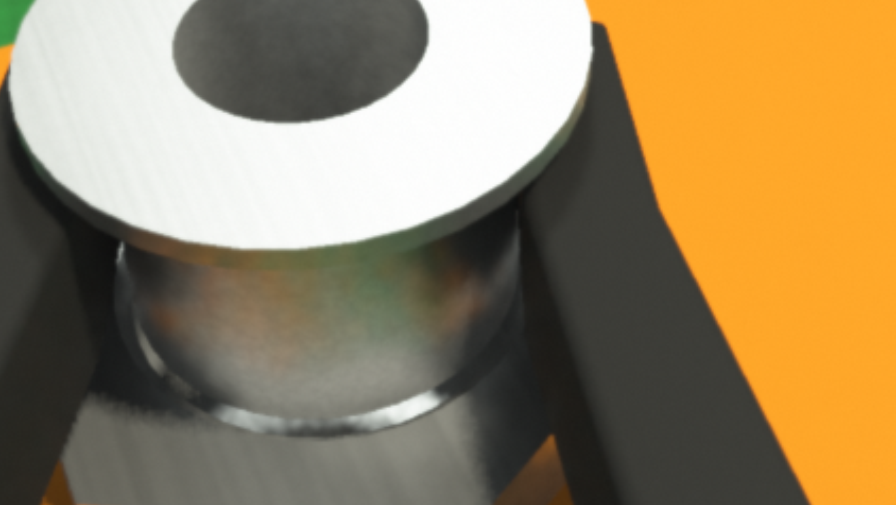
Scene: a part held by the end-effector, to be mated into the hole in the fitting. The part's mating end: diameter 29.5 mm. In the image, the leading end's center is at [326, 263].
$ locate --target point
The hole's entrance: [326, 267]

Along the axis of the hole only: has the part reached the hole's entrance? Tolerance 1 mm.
yes
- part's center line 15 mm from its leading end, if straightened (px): [310, 119]
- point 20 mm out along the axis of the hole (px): [304, 70]
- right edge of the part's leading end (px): [515, 240]
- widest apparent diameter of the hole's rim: 393 px
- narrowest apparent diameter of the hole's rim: 290 px
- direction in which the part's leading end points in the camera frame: [0.04, 0.79, 0.61]
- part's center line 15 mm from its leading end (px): [310, 118]
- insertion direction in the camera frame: [0.04, 0.79, 0.61]
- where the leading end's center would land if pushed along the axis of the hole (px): [326, 265]
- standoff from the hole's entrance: 0.2 mm
